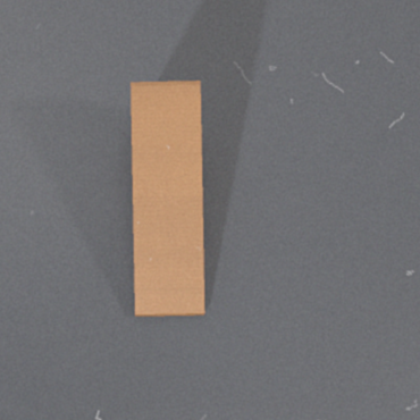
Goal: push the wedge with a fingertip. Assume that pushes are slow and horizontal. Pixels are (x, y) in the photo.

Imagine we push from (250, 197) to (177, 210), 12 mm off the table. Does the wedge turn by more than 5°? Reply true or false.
true

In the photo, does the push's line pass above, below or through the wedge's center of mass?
Below it

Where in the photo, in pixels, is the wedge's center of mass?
(166, 177)
